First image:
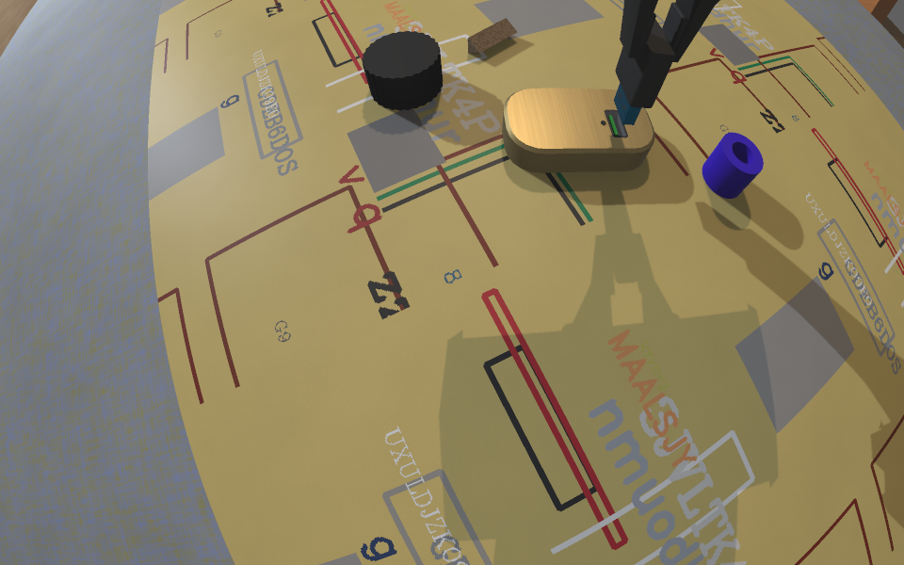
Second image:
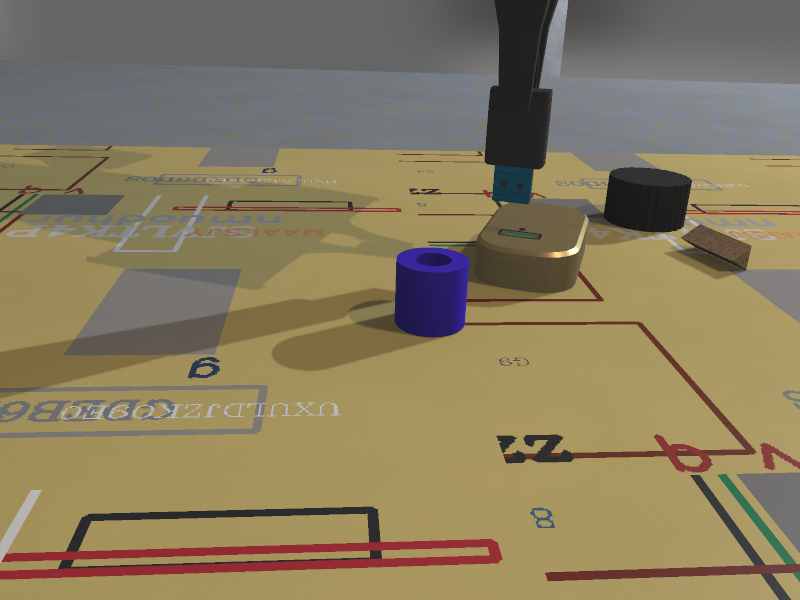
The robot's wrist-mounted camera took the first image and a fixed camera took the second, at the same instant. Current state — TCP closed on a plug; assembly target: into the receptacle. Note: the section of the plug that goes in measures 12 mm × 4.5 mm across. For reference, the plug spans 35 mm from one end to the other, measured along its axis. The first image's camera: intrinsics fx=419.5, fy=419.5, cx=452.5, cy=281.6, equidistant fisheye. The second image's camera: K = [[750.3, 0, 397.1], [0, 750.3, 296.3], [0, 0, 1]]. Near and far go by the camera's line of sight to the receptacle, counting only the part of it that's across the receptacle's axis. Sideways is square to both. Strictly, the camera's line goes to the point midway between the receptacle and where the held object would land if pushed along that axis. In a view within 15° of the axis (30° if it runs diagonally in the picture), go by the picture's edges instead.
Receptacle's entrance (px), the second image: (519, 234)

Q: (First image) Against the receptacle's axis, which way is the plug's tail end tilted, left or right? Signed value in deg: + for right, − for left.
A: 0
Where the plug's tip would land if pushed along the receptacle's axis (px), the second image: (508, 231)
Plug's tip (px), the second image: (511, 200)
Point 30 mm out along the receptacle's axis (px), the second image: (528, 142)

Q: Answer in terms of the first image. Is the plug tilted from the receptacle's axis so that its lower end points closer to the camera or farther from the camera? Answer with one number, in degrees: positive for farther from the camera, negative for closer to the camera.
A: 0
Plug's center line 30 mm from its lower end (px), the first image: (648, 48)
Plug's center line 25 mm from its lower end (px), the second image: (518, 123)

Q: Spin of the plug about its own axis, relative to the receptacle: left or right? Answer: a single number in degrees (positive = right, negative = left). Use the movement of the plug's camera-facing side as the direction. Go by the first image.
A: 0
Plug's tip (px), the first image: (623, 112)
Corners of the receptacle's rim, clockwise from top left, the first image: (606, 111), (617, 111), (626, 136), (614, 135)
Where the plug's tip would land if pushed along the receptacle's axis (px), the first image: (615, 131)
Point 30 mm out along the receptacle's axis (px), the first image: (638, 64)
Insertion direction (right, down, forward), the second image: [-0.03, 0.92, 0.39]
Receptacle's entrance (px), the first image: (616, 123)

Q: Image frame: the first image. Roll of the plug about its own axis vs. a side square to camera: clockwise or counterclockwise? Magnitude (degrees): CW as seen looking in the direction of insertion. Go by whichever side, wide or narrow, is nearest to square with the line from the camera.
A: Counterclockwise, 32°

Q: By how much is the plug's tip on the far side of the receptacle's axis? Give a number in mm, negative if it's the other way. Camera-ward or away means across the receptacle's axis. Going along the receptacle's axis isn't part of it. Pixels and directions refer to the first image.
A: -4

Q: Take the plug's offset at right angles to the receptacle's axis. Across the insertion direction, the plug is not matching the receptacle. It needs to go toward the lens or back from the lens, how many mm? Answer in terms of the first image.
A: Back from the lens, 4 mm.
